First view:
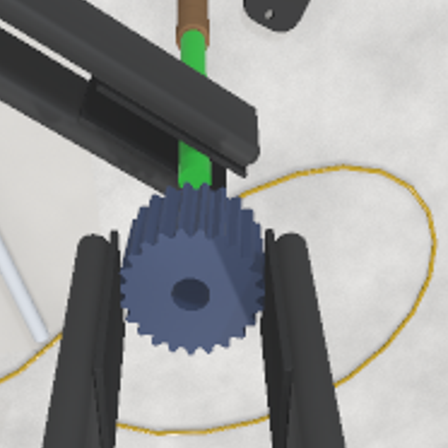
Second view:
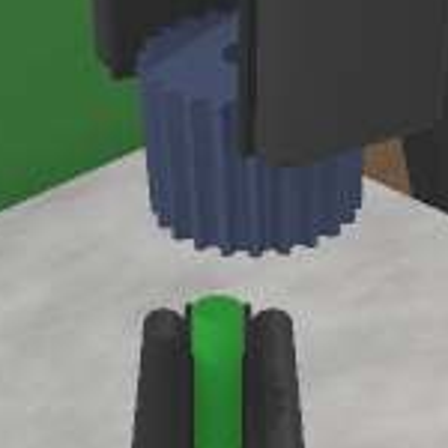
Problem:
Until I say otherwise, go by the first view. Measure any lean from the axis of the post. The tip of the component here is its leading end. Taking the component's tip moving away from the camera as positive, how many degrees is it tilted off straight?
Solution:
6°
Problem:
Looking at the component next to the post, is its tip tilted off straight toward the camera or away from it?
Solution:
Its tip is tilted off away from the camera.
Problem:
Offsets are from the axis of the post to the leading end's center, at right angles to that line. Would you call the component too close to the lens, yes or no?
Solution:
No
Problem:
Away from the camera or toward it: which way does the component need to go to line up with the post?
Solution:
toward
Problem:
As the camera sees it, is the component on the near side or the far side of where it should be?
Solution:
the far side
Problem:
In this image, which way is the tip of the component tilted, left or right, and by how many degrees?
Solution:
Right, 3 degrees
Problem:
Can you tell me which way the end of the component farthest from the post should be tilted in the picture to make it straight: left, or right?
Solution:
Right
